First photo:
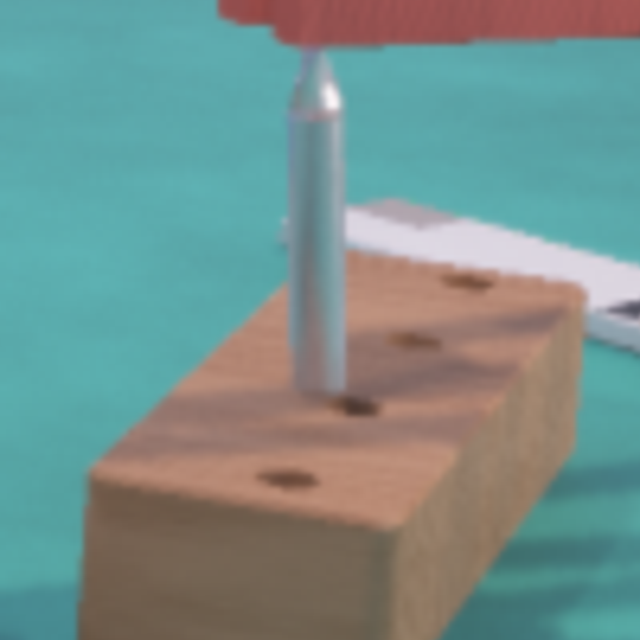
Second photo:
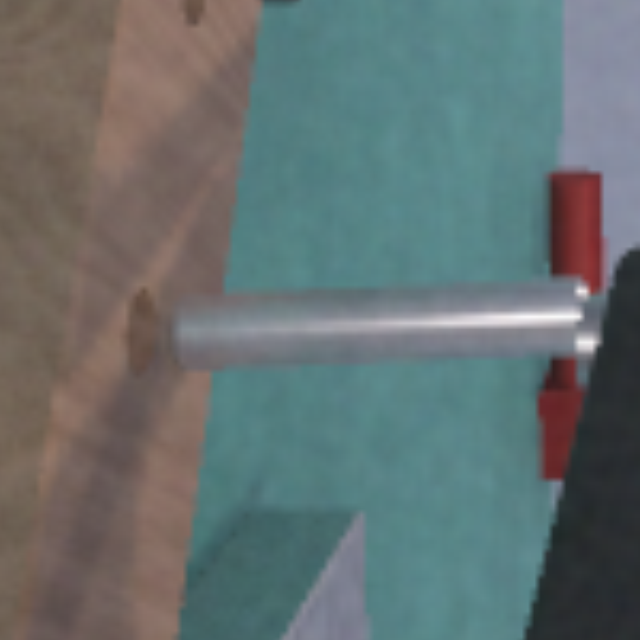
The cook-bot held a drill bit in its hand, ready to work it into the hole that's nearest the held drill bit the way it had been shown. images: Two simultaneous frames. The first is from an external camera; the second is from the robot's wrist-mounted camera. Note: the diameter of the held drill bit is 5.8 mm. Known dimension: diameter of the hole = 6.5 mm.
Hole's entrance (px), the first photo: (353, 406)
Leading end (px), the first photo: (318, 390)
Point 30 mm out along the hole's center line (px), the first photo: (374, 134)
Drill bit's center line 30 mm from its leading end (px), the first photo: (314, 122)
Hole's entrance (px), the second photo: (141, 332)
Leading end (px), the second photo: (176, 333)
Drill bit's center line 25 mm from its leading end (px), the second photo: (501, 319)
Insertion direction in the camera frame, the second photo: [-1.00, 0.00, 0.08]
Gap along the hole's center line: 1.4 mm
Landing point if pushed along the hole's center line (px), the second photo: (158, 332)
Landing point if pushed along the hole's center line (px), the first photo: (317, 403)
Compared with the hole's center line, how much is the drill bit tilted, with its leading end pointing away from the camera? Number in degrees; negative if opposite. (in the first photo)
4
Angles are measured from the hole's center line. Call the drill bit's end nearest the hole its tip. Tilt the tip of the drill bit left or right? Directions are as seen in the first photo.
Left
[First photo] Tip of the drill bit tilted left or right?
Right
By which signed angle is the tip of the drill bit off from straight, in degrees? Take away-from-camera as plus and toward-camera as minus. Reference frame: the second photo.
-5°
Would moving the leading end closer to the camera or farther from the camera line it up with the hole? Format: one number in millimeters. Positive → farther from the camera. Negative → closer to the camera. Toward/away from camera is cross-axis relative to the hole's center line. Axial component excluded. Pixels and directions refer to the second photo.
-3.7
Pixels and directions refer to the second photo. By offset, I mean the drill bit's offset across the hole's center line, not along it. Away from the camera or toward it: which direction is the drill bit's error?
Away from the camera.
